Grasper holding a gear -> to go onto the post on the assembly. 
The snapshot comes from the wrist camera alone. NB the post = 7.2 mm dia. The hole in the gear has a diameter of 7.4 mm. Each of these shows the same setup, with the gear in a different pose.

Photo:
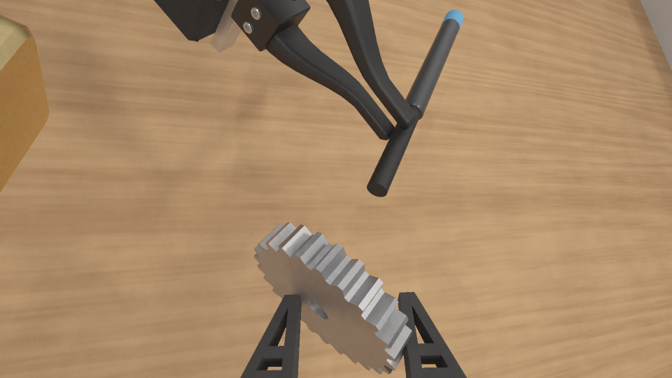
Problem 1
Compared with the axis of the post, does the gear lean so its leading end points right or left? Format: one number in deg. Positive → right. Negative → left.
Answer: 14
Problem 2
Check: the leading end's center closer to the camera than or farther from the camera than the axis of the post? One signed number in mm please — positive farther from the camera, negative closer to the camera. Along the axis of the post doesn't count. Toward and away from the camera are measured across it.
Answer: 4.9
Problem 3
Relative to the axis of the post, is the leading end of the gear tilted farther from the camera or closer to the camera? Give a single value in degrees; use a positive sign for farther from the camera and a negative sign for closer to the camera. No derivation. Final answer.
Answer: 1
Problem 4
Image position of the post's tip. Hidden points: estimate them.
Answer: (376, 190)

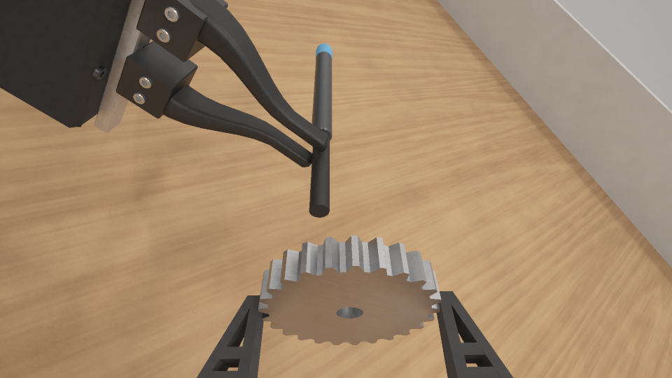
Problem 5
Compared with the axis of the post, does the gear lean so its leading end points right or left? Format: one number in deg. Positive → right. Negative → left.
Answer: 0
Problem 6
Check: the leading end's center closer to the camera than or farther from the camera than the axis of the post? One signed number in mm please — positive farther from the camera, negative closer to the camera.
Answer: -1.0
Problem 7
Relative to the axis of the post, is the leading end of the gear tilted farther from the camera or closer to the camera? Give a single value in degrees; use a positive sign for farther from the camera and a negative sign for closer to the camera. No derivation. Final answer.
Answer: 0
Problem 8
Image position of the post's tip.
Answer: (319, 211)

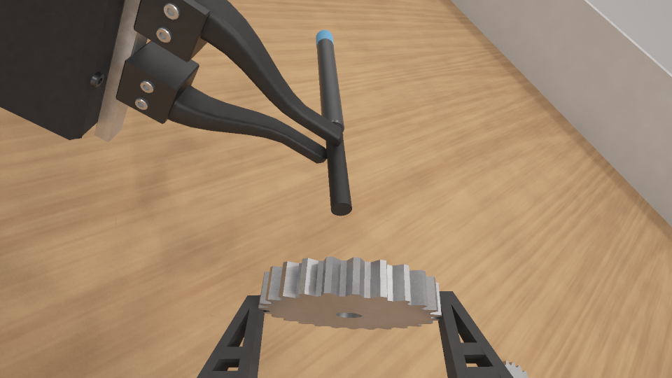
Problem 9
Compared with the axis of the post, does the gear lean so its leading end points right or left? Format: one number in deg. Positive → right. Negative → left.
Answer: 8
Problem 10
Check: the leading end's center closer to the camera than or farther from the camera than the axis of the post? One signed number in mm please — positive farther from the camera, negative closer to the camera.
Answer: 1.7
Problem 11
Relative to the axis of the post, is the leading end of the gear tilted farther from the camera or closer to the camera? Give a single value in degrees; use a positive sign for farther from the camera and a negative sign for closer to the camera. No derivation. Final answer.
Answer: -10
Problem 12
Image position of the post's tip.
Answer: (341, 209)

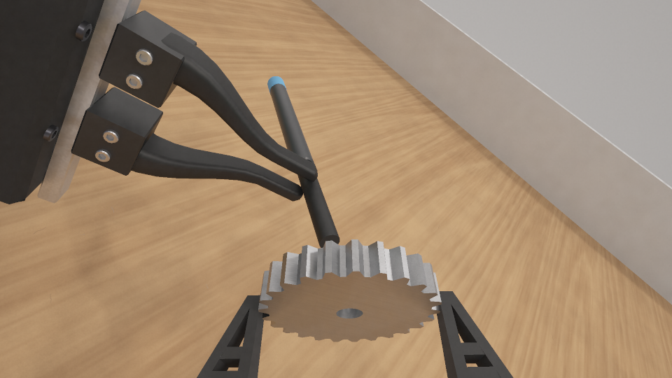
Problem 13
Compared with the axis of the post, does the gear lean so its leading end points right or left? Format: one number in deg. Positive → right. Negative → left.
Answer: 17
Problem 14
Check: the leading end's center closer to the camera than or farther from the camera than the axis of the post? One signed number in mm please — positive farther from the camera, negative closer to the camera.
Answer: -2.2
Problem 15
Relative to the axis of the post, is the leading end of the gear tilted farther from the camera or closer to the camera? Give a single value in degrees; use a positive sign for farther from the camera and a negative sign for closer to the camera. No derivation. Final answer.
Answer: -4
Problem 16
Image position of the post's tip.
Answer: (329, 242)

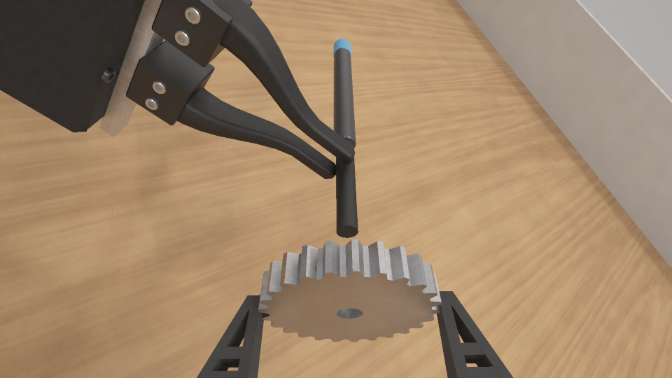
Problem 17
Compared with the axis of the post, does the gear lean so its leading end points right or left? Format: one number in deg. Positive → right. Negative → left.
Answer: 0
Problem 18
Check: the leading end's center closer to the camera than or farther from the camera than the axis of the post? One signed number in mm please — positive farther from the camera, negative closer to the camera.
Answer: 0.0
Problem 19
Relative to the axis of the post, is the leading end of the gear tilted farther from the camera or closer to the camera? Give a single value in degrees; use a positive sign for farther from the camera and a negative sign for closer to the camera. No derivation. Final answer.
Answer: 0
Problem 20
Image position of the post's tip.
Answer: (347, 231)

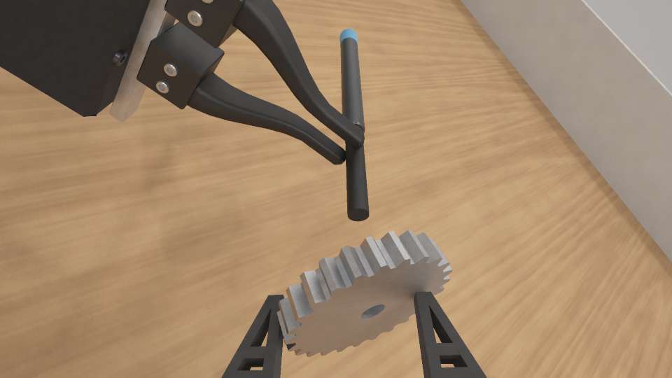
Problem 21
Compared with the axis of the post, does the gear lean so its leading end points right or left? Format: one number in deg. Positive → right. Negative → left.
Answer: -21
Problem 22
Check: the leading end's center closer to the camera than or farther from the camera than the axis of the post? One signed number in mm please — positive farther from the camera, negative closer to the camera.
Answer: 3.6
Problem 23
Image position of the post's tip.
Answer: (358, 215)

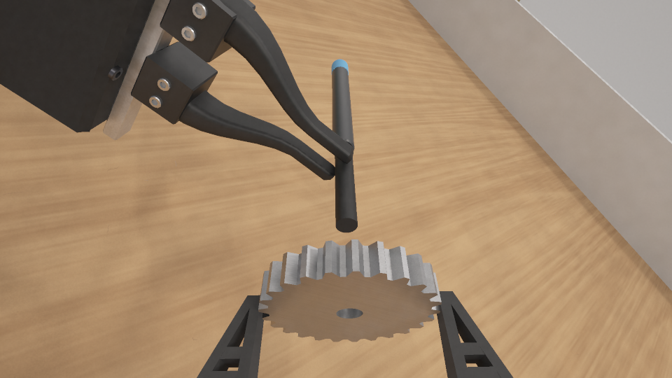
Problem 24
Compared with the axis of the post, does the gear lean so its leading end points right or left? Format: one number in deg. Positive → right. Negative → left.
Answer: 1
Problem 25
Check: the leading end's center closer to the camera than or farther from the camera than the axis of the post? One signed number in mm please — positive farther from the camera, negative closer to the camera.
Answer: 4.9
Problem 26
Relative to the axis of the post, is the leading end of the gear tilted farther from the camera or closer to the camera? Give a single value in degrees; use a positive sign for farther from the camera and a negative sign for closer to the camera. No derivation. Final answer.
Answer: -7
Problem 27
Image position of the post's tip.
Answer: (346, 225)

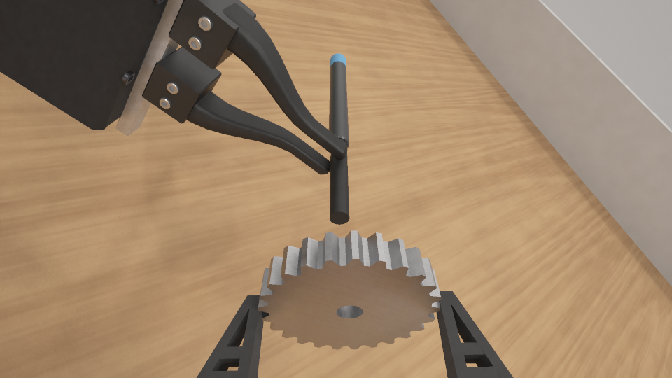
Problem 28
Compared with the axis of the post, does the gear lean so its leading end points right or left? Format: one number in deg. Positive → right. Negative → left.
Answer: -1
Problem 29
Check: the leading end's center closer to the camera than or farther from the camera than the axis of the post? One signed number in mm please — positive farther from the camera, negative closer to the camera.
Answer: -3.7
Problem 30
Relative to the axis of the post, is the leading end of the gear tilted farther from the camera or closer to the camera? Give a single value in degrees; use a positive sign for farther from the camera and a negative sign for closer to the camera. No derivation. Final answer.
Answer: 3
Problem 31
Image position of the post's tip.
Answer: (339, 218)
